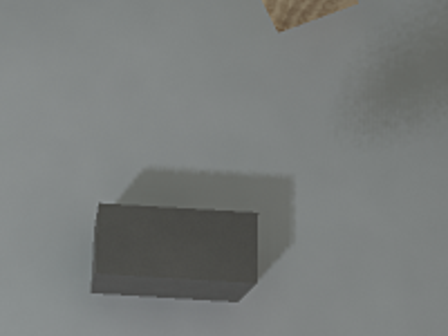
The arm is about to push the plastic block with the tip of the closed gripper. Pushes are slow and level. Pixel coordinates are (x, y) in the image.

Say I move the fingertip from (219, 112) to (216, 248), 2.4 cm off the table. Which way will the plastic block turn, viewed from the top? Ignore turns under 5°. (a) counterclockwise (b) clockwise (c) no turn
b
